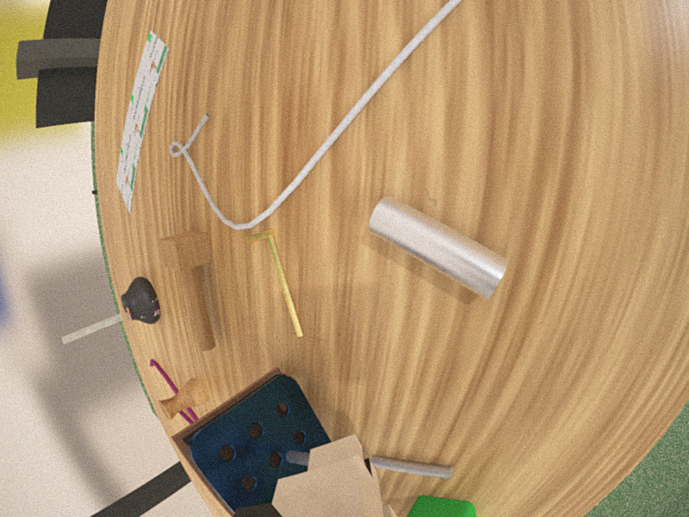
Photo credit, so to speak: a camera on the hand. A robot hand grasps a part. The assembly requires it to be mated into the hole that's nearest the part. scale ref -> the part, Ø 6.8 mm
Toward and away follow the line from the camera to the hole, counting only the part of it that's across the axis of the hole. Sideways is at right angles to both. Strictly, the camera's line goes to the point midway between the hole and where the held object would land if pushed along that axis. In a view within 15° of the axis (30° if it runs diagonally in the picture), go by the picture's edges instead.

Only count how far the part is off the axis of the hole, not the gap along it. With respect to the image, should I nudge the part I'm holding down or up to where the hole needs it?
down
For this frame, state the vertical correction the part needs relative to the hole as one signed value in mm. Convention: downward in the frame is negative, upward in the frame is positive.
-4.2 mm
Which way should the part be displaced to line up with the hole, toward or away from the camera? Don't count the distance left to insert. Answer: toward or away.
toward
